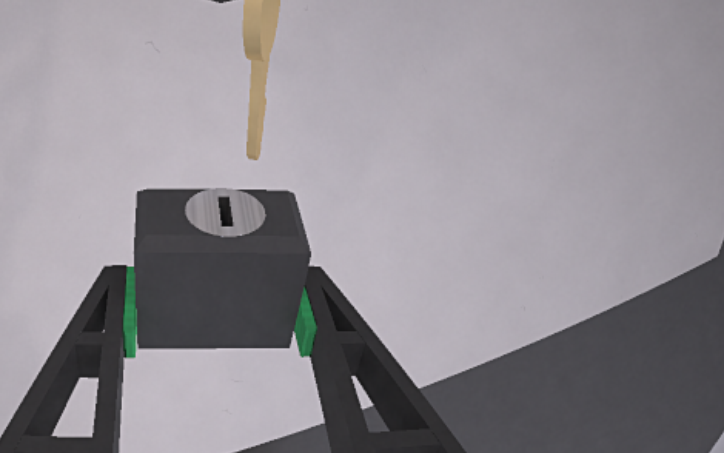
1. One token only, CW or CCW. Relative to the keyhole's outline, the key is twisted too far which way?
CW
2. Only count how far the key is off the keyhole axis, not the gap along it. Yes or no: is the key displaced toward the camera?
No
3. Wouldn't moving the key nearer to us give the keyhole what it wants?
Yes
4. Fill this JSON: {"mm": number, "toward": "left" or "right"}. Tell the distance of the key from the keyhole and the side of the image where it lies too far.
{"mm": 4.5, "toward": "right"}
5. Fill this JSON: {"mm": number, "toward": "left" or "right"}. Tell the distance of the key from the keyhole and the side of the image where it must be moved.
{"mm": 4.5, "toward": "left"}
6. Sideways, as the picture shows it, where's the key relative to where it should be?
Too far right
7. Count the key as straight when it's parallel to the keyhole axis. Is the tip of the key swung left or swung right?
It's swung right.
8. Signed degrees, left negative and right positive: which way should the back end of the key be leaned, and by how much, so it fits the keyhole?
+2°
